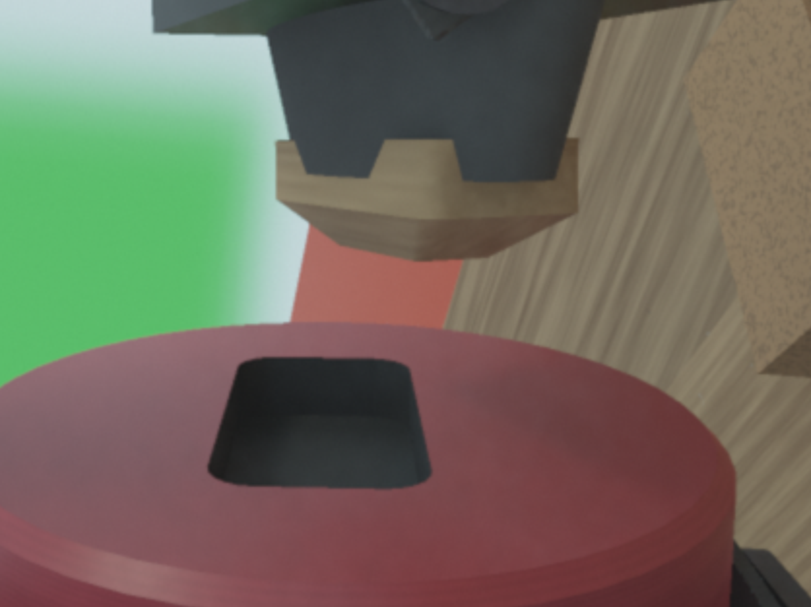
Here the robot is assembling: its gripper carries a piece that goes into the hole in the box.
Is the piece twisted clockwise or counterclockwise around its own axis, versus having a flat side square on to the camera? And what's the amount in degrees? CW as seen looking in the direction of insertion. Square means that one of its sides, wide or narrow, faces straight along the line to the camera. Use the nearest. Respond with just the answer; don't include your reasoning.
Counterclockwise, 27.2°

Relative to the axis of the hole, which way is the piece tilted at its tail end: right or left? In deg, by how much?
Left, 1.4°

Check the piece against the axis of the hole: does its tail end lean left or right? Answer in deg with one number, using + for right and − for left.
-1.4

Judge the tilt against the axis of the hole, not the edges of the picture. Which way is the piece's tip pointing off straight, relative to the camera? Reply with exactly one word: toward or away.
toward

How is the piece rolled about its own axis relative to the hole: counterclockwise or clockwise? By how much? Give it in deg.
Counterclockwise, 23.7°

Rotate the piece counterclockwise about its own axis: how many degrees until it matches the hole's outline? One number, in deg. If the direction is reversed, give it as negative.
-23.7

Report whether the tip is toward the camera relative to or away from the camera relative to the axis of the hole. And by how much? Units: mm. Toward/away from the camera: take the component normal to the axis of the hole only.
Toward, 5.2 mm

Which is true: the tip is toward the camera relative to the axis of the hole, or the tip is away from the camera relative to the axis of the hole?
Toward
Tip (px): (409, 250)
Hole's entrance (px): (321, 411)
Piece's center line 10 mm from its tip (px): (408, 133)
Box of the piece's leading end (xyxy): [335, 241, 493, 262]
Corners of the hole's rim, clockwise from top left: (240, 355), (407, 358), (436, 490), (201, 485)
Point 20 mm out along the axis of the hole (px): (323, 196)
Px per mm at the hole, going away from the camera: 3.6
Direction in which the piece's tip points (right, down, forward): [0.01, 1.00, 0.06]

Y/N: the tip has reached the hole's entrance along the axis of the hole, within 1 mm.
No
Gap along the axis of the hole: 16.2 mm
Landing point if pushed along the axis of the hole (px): (405, 433)
